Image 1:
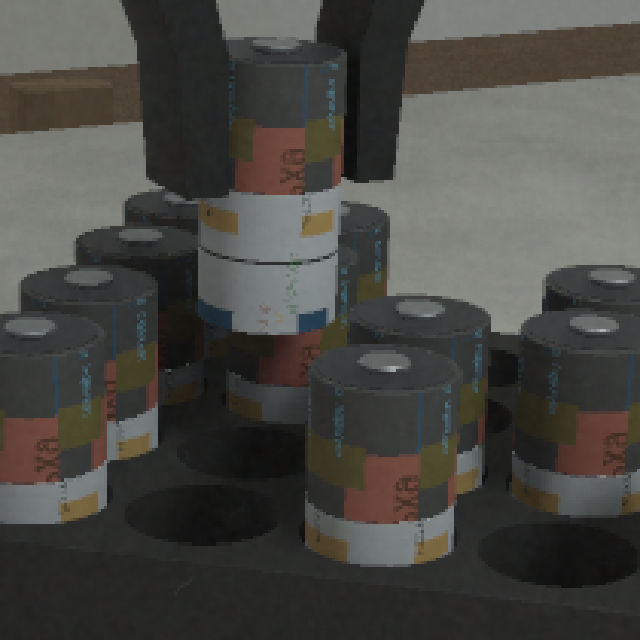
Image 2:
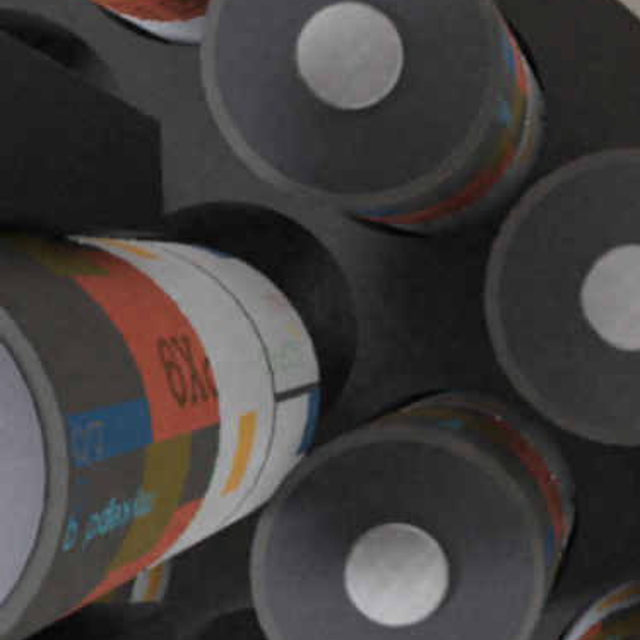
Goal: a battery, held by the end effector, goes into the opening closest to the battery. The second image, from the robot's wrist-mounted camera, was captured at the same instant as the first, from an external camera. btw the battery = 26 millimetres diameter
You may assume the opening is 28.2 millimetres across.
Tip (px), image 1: (265, 314)
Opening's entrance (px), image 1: (250, 452)
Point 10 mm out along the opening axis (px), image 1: (250, 403)
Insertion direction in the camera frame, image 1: [-0.03, 0.93, 0.37]
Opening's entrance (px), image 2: (228, 329)
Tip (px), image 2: (176, 387)
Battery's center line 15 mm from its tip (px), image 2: (105, 403)
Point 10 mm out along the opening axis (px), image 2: (197, 332)
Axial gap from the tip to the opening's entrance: 25.9 mm
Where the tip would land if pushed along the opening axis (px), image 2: (260, 372)
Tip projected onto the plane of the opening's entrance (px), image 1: (263, 443)
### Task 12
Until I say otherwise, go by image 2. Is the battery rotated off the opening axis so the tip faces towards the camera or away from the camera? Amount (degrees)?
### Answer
1° towards
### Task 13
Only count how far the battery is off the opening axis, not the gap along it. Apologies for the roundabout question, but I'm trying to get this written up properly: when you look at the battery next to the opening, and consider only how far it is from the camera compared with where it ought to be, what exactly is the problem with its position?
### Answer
It's too close to the camera
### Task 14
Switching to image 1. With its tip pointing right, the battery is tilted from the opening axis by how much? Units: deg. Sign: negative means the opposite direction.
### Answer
-1
